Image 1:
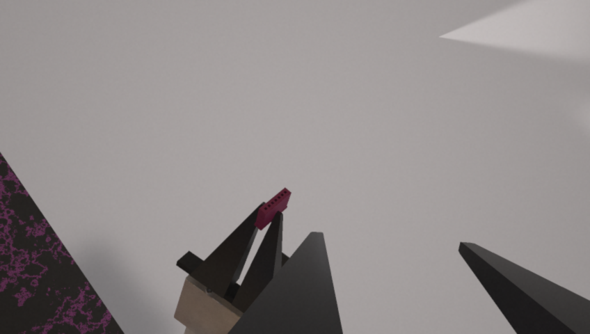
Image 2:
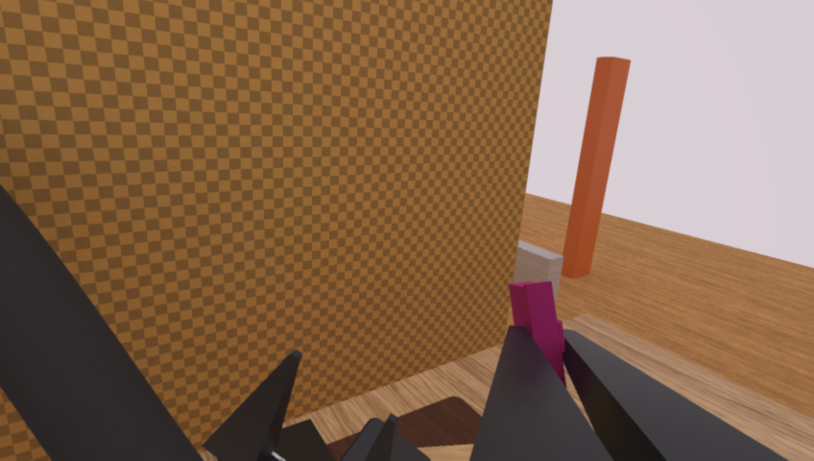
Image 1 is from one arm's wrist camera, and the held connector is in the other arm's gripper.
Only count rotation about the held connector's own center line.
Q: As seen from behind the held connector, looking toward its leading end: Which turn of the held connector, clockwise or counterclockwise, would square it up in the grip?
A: Clockwise
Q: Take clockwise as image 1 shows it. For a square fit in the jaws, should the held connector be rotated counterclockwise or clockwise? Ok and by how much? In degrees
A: Counterclockwise, 11 degrees
